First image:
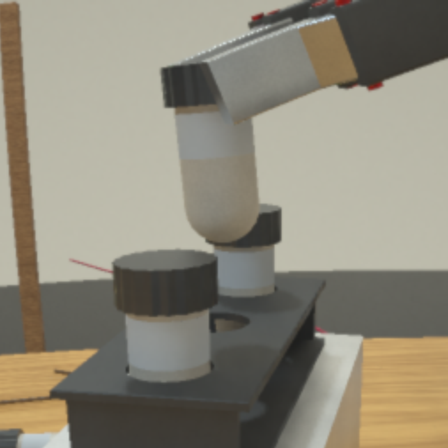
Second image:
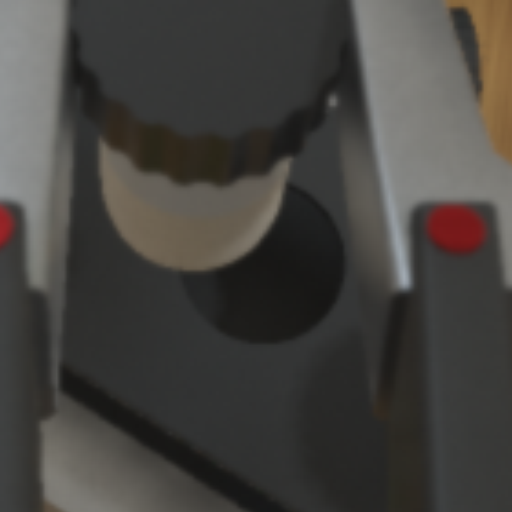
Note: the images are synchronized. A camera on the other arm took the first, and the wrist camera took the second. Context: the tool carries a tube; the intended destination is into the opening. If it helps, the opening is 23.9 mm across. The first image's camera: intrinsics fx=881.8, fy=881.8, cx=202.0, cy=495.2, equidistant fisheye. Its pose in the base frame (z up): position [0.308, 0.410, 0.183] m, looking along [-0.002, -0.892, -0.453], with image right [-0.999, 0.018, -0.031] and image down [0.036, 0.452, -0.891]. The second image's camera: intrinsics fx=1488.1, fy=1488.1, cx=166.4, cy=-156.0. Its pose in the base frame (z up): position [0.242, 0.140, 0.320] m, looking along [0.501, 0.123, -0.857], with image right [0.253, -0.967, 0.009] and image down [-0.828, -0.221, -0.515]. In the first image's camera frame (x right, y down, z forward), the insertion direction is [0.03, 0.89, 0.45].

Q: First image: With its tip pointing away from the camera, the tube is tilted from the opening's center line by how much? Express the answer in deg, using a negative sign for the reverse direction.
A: 0.0

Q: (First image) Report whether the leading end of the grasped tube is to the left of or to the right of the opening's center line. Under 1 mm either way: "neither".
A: right

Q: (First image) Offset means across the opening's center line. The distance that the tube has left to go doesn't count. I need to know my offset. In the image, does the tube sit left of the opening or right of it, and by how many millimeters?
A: Right of it, 5 mm

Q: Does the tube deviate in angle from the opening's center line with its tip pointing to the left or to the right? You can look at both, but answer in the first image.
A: right

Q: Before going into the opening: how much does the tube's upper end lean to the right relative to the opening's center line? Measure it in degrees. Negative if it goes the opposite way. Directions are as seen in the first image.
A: -3.8

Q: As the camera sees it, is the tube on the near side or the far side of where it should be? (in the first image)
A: the near side

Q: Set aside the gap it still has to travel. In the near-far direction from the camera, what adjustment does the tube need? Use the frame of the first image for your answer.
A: Move it farther from the camera.
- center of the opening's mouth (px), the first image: (212, 322)
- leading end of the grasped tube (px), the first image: (225, 241)
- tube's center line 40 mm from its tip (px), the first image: (212, 107)
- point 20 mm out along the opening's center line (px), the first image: (210, 260)
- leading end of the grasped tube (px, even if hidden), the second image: (188, 208)
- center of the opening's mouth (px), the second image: (261, 258)
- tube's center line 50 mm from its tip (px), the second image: (208, 22)
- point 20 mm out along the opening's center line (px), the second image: (271, 216)
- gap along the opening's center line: 28 mm
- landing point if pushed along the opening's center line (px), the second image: (184, 268)
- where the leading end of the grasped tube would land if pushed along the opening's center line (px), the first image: (227, 330)

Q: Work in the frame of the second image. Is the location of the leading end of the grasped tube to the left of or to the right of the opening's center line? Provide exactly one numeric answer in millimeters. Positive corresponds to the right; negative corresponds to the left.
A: -11

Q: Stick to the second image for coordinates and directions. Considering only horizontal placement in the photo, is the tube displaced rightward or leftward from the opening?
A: It's displaced leftward.
